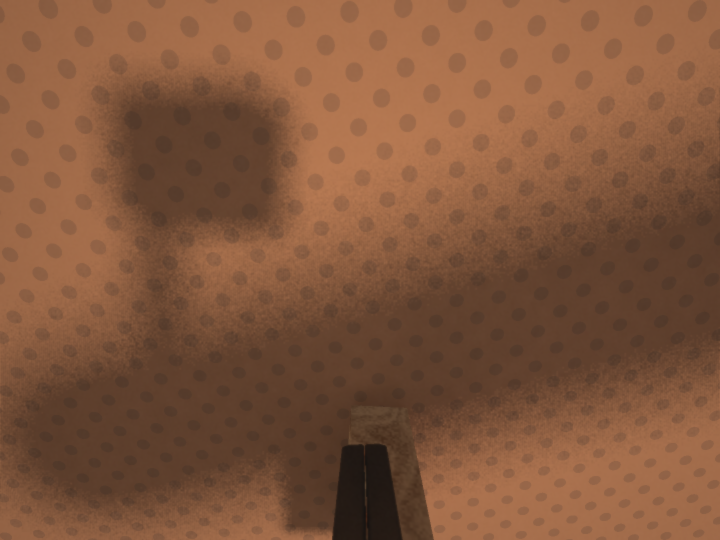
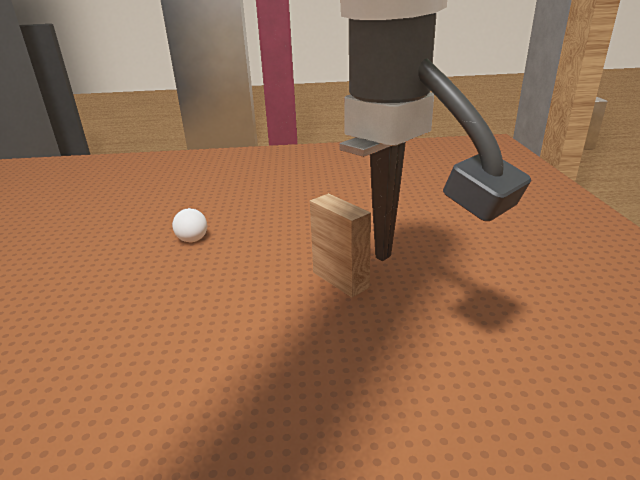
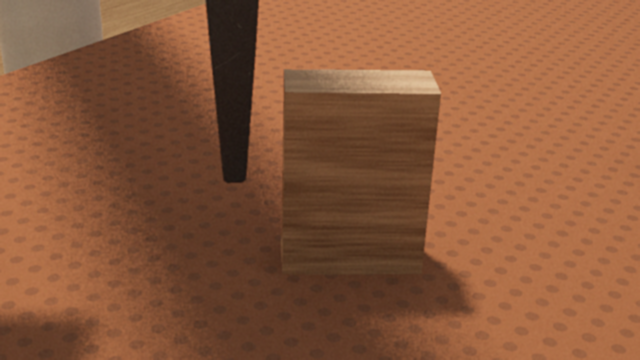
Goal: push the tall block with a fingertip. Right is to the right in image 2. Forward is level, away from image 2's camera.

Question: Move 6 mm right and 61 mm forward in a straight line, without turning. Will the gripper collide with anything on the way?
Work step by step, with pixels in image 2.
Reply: Path of the gripper's tip: (383, 257) to (382, 226)
Height above the table: 45 mm to 45 mm
Nothing is in the way.
Answer: No
